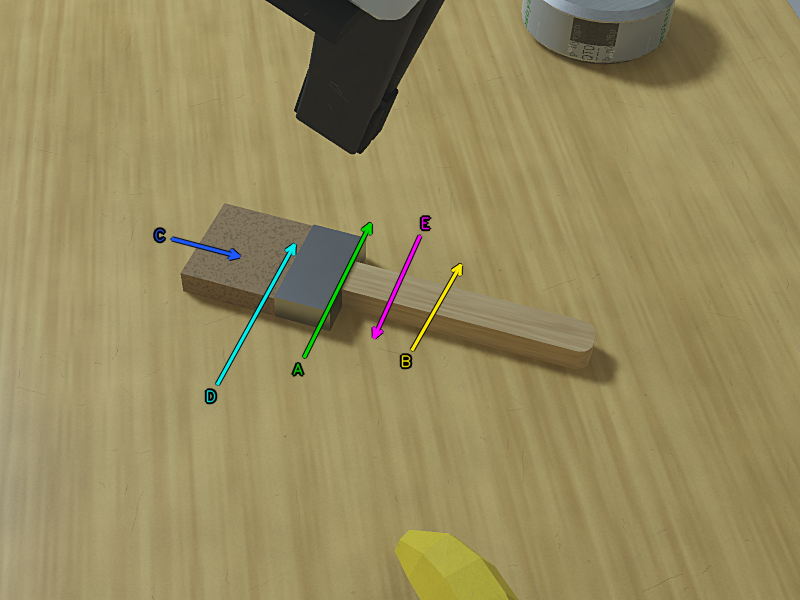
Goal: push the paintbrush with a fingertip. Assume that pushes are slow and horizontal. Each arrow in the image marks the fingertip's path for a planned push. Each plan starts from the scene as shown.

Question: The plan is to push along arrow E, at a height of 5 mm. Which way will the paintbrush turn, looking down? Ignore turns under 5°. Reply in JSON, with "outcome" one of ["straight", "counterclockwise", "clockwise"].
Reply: {"outcome": "clockwise"}

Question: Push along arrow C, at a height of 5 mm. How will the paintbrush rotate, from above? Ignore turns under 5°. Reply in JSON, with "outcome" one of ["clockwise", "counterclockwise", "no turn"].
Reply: {"outcome": "no turn"}
